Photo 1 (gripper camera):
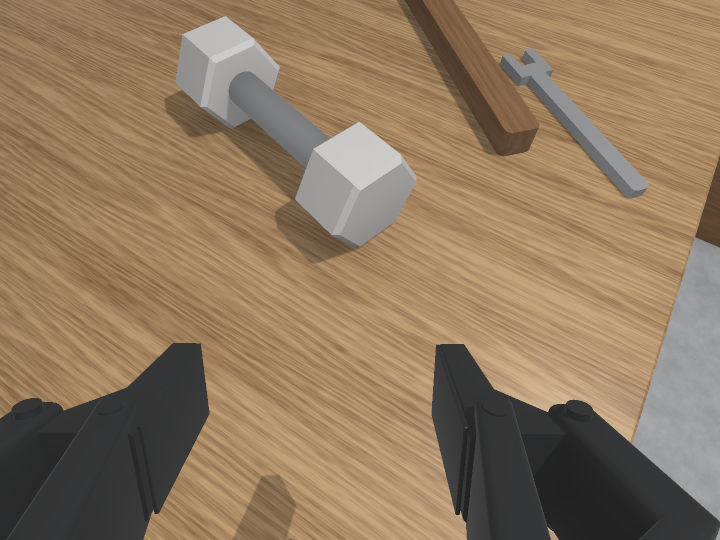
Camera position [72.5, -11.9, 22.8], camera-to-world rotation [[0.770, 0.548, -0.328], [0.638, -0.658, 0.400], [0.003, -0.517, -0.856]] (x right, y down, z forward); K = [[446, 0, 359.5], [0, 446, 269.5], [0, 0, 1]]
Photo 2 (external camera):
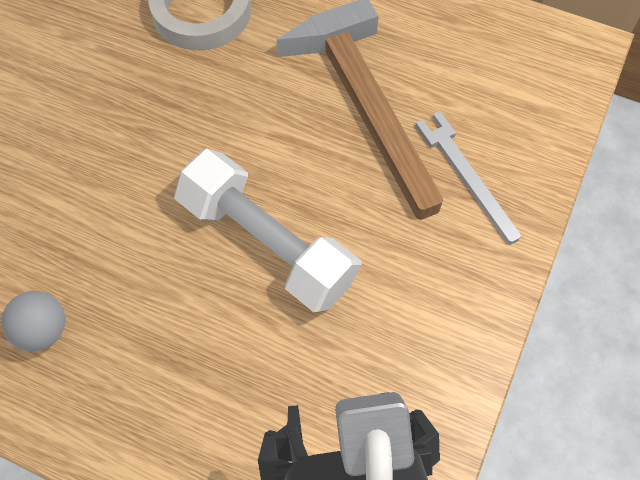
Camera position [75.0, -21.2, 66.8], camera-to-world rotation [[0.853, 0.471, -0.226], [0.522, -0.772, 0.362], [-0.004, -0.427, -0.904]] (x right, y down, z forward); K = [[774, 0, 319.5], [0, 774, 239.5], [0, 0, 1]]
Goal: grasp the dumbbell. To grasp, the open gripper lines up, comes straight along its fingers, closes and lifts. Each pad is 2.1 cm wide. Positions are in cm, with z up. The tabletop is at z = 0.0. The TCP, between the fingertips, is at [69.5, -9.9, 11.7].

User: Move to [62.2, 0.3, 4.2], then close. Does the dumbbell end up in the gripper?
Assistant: No.

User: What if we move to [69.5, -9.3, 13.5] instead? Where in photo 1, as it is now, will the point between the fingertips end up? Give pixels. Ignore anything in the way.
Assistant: [331, 334]

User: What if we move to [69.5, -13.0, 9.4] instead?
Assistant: [248, 491]
